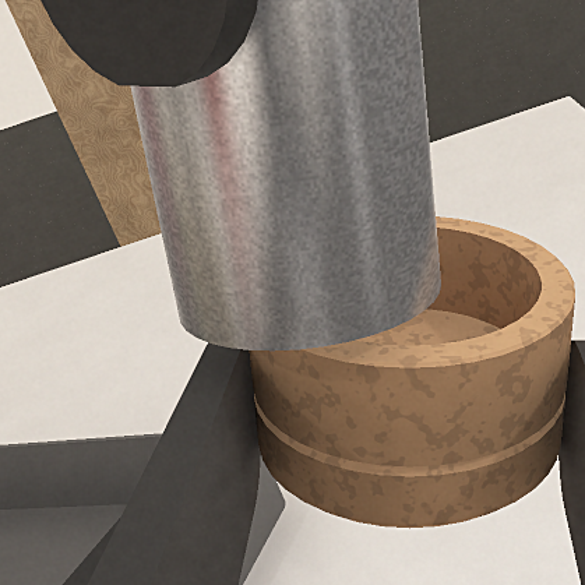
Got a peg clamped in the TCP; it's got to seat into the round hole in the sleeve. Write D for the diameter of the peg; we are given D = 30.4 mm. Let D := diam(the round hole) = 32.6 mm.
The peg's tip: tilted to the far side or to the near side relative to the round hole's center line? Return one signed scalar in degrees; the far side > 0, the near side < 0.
-6
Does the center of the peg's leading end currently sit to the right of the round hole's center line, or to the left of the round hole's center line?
Left
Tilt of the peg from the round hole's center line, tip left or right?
Right
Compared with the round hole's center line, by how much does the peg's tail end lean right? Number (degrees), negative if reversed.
-5
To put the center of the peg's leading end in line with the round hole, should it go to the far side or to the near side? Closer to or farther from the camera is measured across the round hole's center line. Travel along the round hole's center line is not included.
Far side
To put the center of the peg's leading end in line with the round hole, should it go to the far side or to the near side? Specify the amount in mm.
Far side, 7.9 mm
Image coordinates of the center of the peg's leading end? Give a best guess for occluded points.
(310, 295)
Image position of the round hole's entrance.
(409, 279)
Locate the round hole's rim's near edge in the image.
(417, 345)
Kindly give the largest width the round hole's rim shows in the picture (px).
264 px
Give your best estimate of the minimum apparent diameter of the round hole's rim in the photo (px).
119 px
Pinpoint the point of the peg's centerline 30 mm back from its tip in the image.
(270, 22)
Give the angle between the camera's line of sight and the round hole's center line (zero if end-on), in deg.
64 degrees
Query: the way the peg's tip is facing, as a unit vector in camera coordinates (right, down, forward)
[0.09, 0.88, 0.47]
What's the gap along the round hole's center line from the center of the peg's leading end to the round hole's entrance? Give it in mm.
2.2 mm
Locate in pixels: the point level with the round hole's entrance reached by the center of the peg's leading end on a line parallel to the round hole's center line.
(311, 312)
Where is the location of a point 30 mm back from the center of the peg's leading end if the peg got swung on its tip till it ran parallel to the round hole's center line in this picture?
(294, 26)
